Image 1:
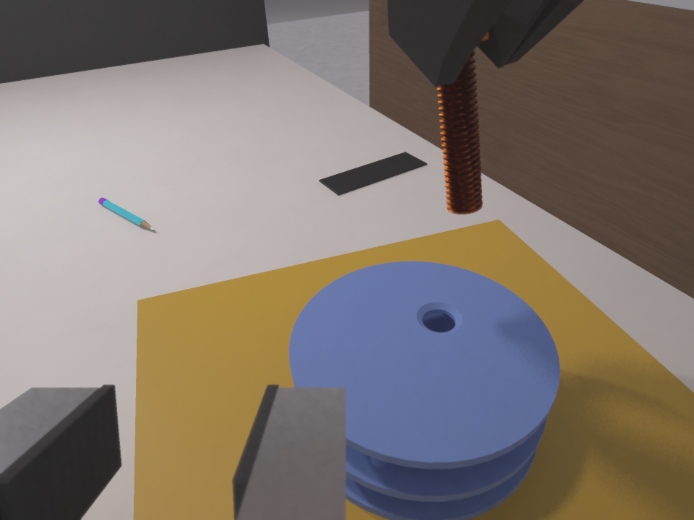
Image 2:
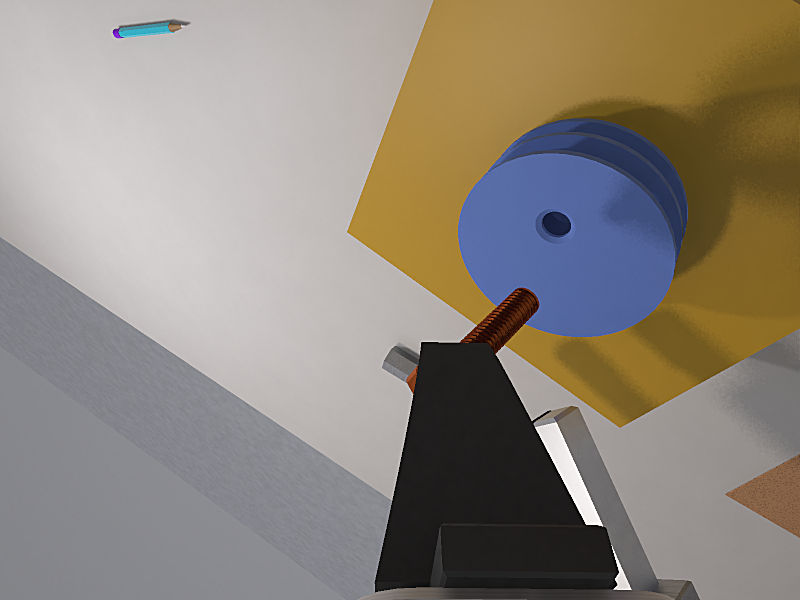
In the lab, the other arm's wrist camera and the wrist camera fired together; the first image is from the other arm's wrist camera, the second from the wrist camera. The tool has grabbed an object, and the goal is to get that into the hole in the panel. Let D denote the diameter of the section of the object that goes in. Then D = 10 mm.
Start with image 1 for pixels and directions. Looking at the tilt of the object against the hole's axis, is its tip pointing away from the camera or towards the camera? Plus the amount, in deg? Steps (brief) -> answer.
If it were straight, the object would be seen about 60° from end-on
It's seen about 66° from end-on
Its tail end leans 66 - 60 = 6° away from the camera, so its tip points towards the camera
Answer: 6 degrees towards

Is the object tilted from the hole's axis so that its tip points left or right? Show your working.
Tip at [464, 207]
30 mm back along its center line: [457, 97]
If it were straight, that would be at [478, 100]
The difference has a component of 21.3 px left
At about 4.17 px/mm, that's 21.3 / 4.17 = 5.1 mm
Its tail end leans asin(5.1 / 30) = 10° that way, so its tip points right
Answer: Right

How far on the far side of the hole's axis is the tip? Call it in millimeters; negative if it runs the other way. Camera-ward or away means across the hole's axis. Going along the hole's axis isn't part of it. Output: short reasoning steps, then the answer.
Image 1: tip at [464, 207], hole at [439, 317]
Image 2: tip at [526, 299], hole at [554, 226]
Let g be the gap along the axis, d the offset away from image 1's camera, and s the offset to the right in image 1
s ≈ 3.6 mm
In image 1 it looks 31.0 mm out along the axis: 0.73 g + 0.68 d - 0.01 s = 31.0
In image 2 it looks 24.2 mm out along the axis: 0.57 g - 0.53 d - 0.63 s = 24.2
Solving: g = 44.5 mm, d = -2.1 mm
Answer: -2.1
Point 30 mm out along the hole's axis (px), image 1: [447, 244]
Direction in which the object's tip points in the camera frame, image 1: [0.17, 0.87, 0.46]
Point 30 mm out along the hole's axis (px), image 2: [528, 270]
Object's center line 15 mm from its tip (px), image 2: [500, 325]
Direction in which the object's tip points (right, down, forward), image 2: [0.66, -0.52, 0.54]
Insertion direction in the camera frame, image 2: [0.49, -0.59, 0.64]
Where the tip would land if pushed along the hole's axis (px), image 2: [566, 229]
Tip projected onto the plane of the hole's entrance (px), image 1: [449, 323]

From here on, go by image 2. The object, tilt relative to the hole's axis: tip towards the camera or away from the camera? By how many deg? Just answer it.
3 degrees towards

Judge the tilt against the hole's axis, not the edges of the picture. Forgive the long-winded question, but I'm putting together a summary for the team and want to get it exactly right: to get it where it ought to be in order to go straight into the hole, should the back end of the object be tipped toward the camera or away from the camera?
Toward
